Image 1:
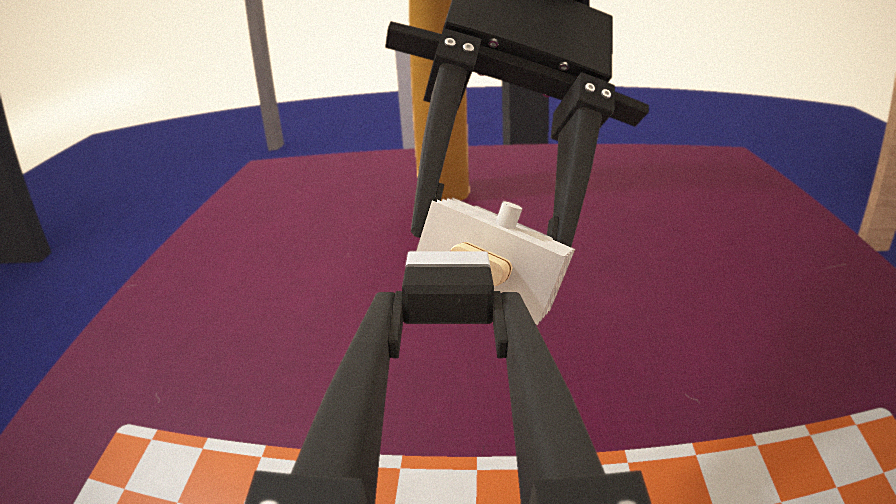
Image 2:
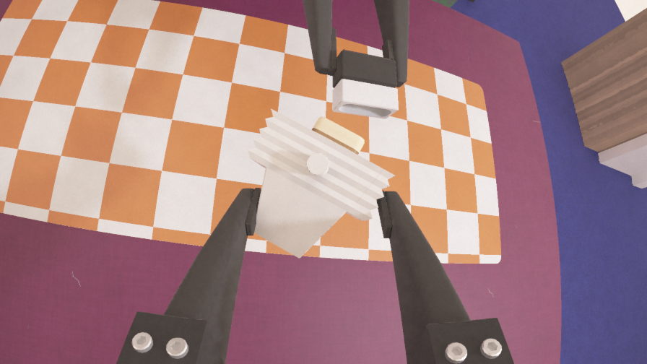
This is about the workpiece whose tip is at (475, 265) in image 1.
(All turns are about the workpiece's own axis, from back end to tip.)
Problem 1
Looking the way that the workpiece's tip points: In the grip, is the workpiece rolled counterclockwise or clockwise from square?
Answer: counterclockwise
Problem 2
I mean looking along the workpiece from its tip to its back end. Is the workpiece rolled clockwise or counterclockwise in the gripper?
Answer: clockwise
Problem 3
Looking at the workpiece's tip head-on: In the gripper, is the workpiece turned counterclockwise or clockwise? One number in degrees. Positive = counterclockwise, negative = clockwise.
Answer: -1.5
